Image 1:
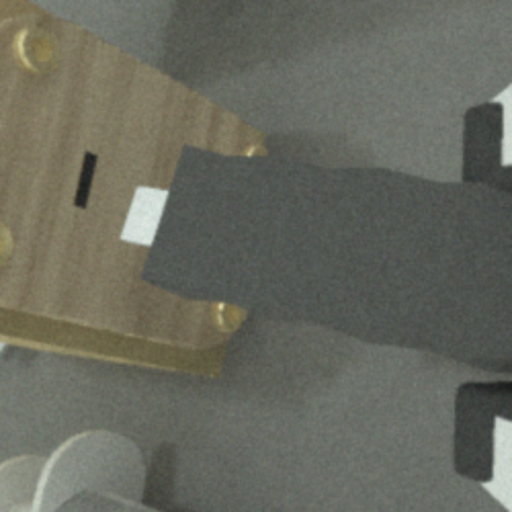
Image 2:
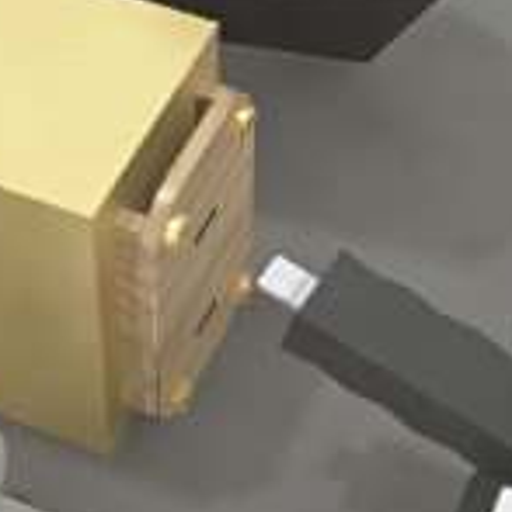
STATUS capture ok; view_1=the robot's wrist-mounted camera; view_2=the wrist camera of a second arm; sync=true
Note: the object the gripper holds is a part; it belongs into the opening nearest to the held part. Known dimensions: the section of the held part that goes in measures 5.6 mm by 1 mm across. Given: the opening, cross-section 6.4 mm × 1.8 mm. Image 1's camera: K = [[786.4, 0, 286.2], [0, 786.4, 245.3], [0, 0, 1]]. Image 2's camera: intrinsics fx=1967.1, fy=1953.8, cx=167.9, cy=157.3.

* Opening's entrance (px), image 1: (85, 179)
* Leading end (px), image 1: (131, 214)
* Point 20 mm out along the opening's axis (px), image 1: (211, 168)
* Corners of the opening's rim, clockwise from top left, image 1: (85, 150), (98, 155), (86, 209), (72, 205)
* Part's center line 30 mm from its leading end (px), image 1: (410, 264)
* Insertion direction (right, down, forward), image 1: [-0.76, 0.00, 0.65]
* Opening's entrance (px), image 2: (205, 225)
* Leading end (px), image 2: (266, 270)
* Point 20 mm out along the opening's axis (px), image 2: (345, 273)
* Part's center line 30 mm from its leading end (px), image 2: (467, 393)
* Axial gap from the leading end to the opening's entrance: 11 mm
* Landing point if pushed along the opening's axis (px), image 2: (191, 245)
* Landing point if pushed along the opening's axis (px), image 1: (69, 216)
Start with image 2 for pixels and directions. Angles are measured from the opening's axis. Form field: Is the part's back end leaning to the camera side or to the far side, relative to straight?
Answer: The back end leans 7° to the far side.
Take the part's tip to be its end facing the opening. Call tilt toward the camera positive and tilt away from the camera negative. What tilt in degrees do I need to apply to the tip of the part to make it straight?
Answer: -7°
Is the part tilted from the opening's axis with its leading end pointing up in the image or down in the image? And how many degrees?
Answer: Up, 13°
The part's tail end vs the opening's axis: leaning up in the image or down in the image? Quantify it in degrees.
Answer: Down, 13°
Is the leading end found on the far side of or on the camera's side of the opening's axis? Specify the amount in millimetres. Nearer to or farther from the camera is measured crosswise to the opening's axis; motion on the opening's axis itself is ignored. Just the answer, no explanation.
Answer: Camera's side, 4 mm
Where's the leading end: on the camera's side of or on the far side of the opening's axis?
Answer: Camera's side
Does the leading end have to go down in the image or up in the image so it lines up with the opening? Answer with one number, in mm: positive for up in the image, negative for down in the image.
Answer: 3
